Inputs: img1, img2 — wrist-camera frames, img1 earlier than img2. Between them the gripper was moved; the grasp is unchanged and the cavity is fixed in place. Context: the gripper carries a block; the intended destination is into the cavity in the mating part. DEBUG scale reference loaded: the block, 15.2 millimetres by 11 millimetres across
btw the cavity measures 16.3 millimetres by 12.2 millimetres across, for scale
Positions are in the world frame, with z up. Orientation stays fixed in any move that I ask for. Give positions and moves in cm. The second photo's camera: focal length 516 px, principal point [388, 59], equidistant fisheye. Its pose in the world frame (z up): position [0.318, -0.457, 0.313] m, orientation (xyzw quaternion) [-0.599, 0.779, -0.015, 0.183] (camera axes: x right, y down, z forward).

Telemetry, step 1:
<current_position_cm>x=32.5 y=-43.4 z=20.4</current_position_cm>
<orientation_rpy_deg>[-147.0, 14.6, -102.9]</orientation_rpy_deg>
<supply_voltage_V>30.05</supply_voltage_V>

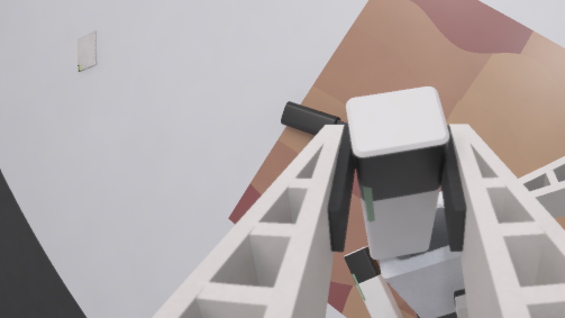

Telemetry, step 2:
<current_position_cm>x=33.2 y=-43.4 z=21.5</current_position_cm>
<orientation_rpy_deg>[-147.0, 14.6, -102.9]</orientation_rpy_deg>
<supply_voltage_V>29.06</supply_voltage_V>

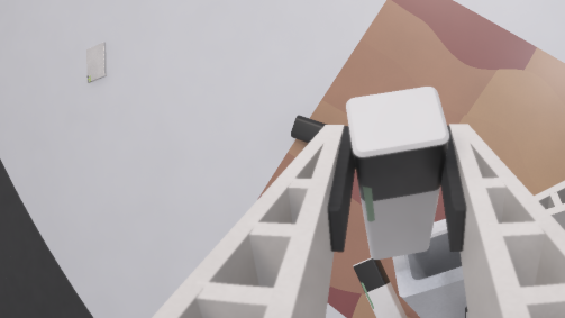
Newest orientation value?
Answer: [-147.0, 14.6, -102.9]
